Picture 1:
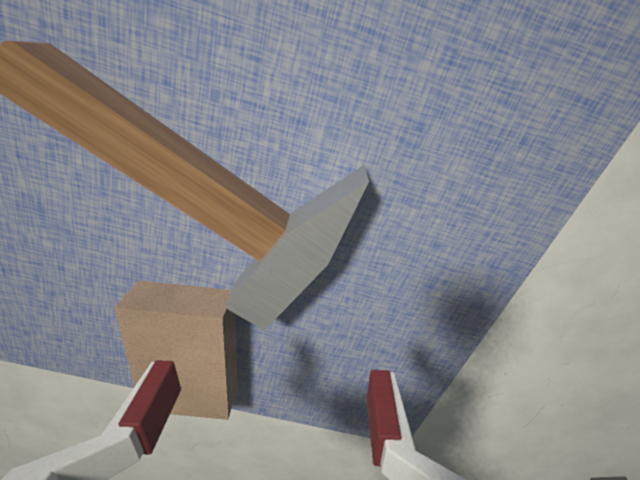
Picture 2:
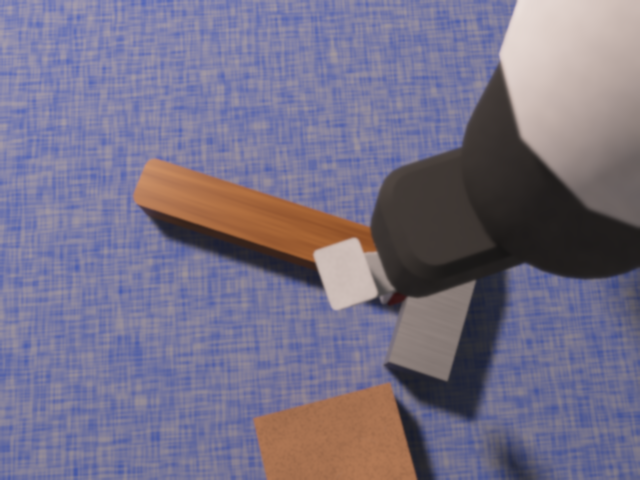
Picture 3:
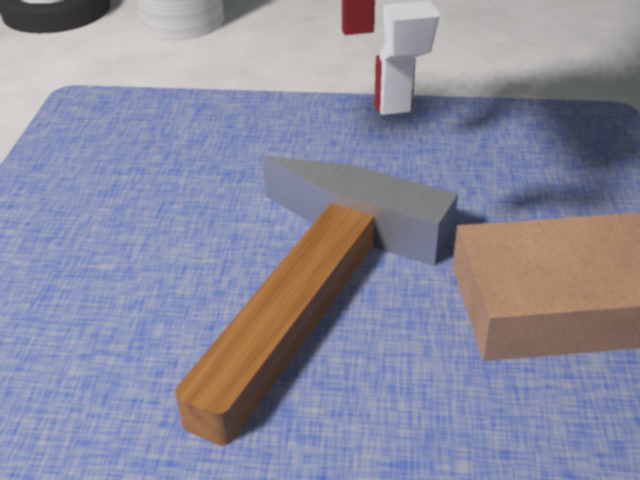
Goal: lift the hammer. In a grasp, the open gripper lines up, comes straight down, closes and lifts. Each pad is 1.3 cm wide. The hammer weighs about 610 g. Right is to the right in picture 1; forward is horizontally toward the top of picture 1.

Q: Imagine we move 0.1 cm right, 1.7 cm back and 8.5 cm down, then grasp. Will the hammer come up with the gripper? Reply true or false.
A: false

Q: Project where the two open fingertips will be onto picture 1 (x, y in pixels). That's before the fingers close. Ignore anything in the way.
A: [241, 280] and [355, 284]

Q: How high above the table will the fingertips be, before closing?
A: 1.2 cm
